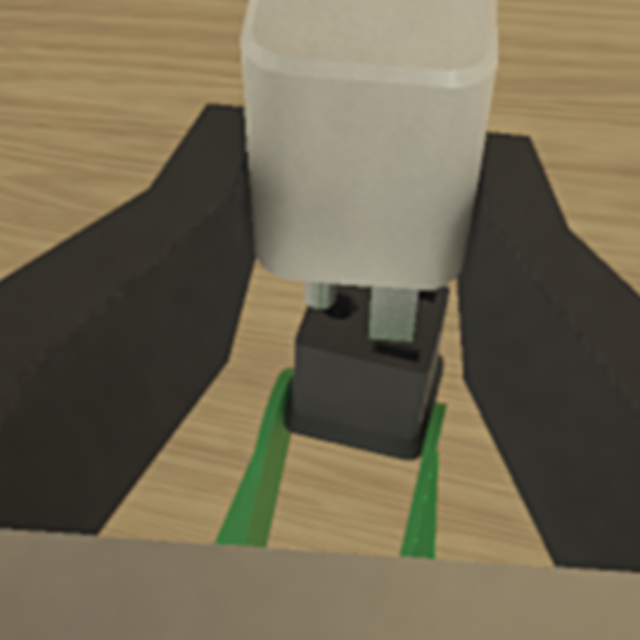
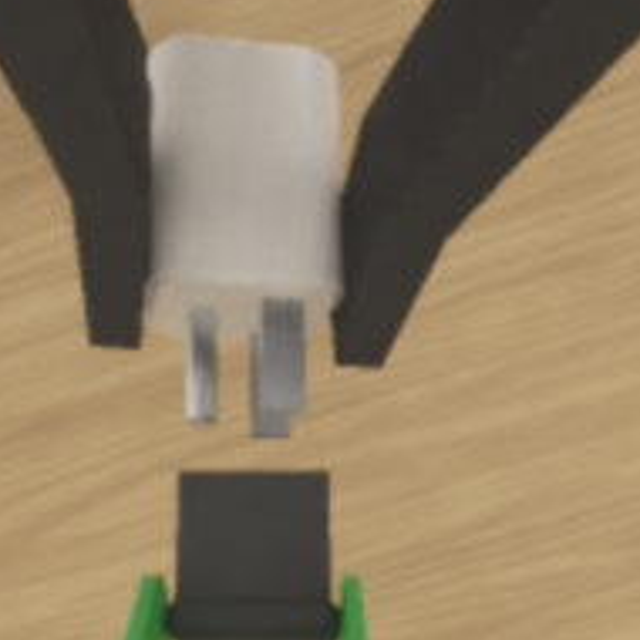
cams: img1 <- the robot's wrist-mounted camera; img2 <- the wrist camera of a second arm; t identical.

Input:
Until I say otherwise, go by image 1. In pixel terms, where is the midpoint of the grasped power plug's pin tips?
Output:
[358, 300]
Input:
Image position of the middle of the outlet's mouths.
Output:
[375, 313]
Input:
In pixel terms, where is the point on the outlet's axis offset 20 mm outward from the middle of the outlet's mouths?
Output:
[385, 225]
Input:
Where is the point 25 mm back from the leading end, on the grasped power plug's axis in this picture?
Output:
[364, 185]
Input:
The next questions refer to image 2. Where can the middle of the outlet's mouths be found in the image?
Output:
[256, 489]
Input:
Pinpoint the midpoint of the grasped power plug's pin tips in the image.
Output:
[242, 425]
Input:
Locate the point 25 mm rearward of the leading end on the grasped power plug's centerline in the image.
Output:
[240, 265]
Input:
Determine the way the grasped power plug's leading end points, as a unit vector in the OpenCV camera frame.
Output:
[0.02, 0.99, -0.15]
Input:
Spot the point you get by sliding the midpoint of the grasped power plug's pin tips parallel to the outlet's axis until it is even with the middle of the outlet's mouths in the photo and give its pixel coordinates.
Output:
[241, 479]
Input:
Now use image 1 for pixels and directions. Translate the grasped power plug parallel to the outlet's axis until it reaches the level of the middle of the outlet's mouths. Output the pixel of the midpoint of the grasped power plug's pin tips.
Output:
[355, 334]
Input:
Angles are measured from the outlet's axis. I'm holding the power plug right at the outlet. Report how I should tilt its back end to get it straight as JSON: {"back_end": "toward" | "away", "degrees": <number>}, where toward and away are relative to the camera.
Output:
{"back_end": "away", "degrees": 3}
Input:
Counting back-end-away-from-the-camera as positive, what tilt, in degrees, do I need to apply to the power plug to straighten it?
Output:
3 degrees
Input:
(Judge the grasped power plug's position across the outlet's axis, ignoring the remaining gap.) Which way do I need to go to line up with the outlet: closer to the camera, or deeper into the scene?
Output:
Deeper into the scene.
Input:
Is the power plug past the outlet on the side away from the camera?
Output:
No
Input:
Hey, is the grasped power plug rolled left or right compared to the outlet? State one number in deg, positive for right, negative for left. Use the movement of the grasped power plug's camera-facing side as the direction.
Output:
+11
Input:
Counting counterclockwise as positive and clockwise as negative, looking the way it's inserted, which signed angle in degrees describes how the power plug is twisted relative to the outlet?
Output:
11°
